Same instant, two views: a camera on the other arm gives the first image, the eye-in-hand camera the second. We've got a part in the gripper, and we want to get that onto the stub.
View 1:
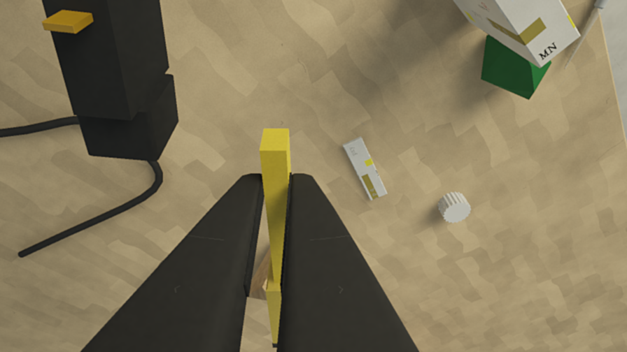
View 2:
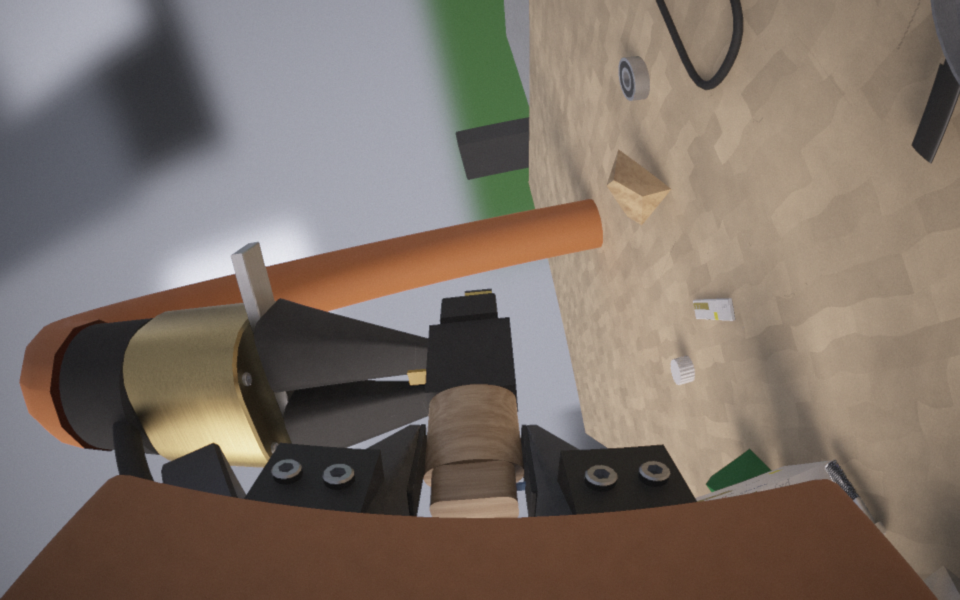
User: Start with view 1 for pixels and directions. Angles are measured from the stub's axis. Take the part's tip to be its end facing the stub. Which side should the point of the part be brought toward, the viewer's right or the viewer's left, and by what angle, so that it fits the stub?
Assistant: The viewer's right, 6.6°
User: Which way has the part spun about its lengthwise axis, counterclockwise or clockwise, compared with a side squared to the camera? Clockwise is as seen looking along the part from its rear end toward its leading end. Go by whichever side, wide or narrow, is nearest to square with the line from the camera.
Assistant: clockwise
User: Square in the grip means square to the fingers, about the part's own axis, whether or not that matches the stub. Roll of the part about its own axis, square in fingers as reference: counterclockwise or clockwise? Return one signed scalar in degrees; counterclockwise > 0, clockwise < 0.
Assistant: 6.1
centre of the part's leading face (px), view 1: x=137, y=136
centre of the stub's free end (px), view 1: x=274, y=139
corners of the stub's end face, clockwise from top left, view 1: x=263, y=128, x=288, y=128, x=286, y=150, x=259, y=150
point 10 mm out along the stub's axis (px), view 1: x=271, y=100
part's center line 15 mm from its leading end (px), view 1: x=125, y=76
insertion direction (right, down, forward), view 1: [0.01, 0.78, 0.63]
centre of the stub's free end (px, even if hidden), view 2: x=481, y=389
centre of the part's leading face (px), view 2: x=470, y=313
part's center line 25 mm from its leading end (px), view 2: x=471, y=359
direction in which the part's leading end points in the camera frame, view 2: [-0.03, -0.51, 0.86]
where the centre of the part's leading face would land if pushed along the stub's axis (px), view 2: x=470, y=312
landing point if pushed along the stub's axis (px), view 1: x=138, y=140
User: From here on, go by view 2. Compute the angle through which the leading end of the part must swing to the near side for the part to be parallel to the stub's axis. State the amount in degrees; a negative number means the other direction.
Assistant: -6.9
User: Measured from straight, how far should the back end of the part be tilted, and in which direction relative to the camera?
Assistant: 6.9°, toward the camera
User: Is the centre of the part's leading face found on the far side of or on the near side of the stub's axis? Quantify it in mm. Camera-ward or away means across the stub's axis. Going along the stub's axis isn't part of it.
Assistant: 31.6 mm to the near side
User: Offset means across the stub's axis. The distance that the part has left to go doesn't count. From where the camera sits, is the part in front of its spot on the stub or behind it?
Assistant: in front
